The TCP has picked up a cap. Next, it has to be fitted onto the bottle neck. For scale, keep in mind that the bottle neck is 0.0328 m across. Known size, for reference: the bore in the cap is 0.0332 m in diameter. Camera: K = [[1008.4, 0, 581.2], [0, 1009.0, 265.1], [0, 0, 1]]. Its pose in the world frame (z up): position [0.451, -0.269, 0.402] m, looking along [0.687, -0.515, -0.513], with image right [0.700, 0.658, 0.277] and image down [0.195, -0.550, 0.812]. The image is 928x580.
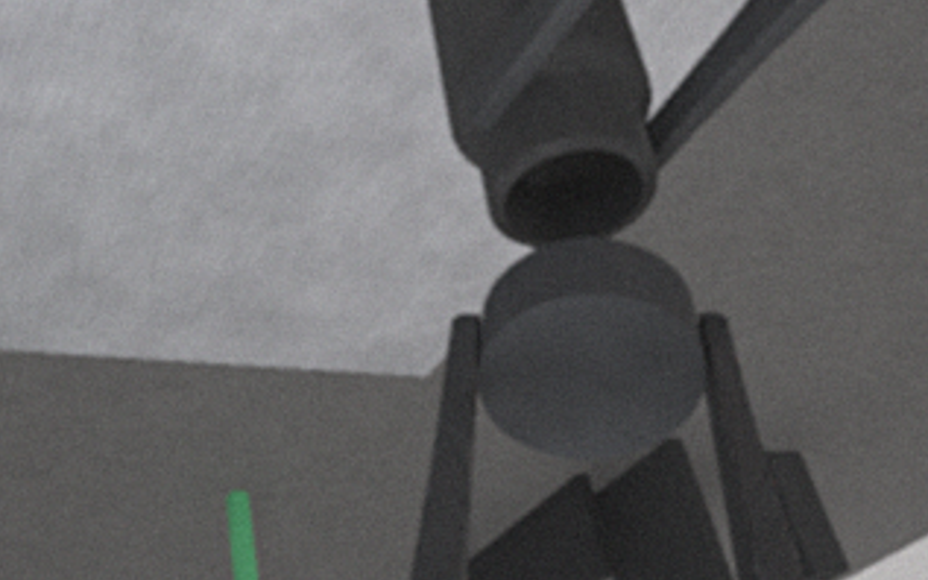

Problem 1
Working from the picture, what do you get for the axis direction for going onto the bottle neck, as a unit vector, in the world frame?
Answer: [0.09, 0.01, -1.00]
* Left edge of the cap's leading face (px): [484, 341]
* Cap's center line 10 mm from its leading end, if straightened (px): [600, 372]
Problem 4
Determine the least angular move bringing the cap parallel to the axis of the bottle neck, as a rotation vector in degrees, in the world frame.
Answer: [6, 18, 1]
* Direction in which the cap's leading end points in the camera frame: [-0.04, -0.61, 0.79]
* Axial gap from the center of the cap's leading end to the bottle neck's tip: 26.7 mm
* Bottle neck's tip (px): [574, 198]
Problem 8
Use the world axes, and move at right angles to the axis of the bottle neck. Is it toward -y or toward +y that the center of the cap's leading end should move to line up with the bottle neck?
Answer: +y
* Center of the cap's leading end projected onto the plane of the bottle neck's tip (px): [558, 204]
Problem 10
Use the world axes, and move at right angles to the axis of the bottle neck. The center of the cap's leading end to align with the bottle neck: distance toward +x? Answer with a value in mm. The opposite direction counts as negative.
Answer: 1.6
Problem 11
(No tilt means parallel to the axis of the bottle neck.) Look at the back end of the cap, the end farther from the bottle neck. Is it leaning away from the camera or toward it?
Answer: Toward it
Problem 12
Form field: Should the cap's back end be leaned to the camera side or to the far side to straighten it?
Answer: The back end should be leaned 18° to the far side.
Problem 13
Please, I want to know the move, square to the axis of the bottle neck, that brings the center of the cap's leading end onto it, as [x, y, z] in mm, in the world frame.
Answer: [1.6, 2.7, 0.2]
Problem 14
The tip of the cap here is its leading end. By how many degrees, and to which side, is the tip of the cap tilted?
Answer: 7° to the right
